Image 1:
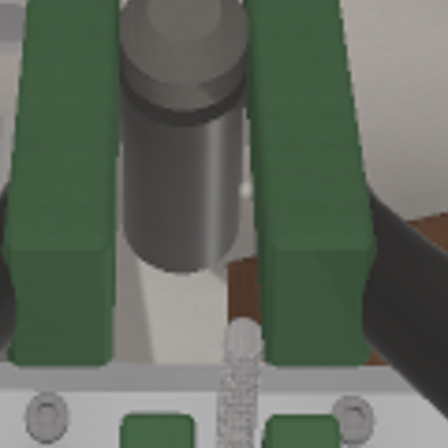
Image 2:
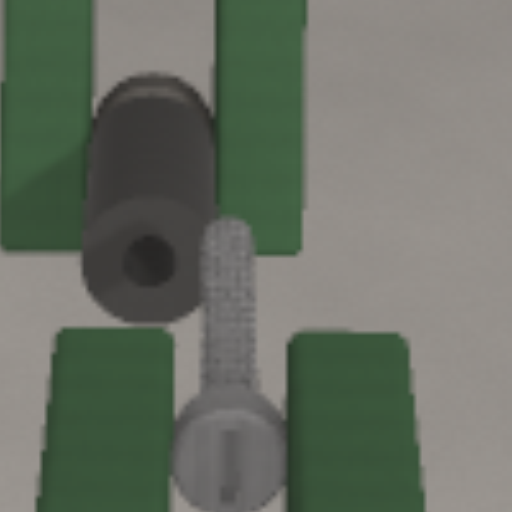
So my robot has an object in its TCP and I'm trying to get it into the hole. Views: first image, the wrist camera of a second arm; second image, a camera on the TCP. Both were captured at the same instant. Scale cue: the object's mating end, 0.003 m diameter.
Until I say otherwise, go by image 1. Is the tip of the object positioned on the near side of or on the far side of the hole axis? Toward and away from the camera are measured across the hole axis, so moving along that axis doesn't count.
Near side
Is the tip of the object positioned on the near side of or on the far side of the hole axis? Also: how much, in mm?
4.4 mm to the near side
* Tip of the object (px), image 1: [243, 336]
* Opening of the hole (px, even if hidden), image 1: [180, 217]
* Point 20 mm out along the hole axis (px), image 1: [178, 360]
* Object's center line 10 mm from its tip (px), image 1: [237, 403]
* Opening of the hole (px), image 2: [149, 261]
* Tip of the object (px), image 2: [228, 239]
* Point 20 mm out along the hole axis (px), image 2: [146, 415]
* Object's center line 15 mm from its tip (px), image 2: [228, 357]
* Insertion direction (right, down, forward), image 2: [-0.03, -0.17, 0.98]
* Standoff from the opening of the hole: 7.5 mm
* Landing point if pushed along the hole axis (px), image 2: [225, 190]
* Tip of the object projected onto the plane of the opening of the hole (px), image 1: [247, 280]
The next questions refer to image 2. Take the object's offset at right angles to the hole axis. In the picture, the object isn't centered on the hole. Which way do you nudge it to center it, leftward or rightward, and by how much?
Leftward, 4.7 mm
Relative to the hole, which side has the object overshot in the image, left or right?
Right
